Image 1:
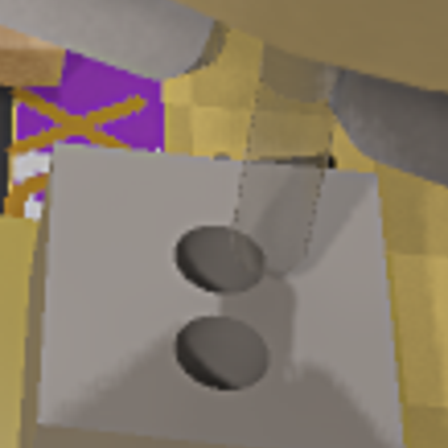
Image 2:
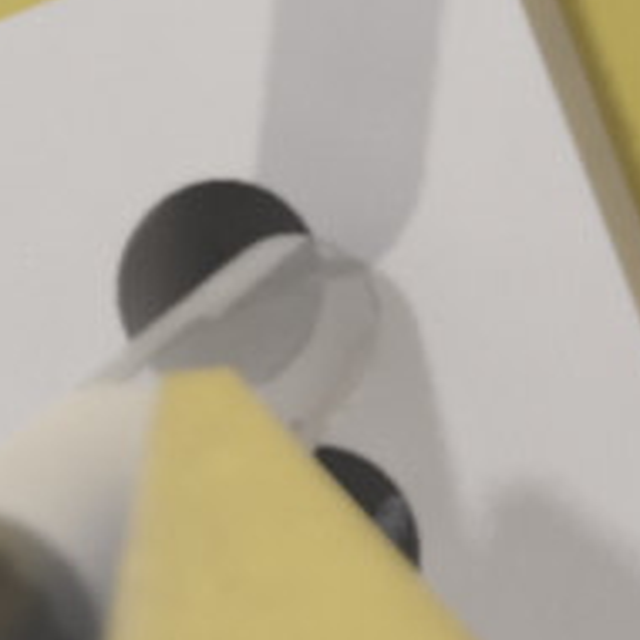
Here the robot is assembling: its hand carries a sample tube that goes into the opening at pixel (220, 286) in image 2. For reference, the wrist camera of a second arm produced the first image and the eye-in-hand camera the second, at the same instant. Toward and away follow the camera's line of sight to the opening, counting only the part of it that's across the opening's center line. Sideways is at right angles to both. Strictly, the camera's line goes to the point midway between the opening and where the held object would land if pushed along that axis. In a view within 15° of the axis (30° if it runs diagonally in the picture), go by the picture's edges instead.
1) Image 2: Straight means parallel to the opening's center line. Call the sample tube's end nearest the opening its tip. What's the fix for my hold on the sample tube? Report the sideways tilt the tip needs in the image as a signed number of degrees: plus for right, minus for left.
-6°
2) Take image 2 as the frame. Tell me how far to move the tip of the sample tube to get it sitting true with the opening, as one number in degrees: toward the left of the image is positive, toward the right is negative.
6°
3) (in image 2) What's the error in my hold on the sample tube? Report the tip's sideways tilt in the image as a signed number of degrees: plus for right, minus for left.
6°
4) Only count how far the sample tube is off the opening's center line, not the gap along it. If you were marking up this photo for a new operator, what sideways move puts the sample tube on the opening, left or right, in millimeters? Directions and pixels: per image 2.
Left, 5.0 mm
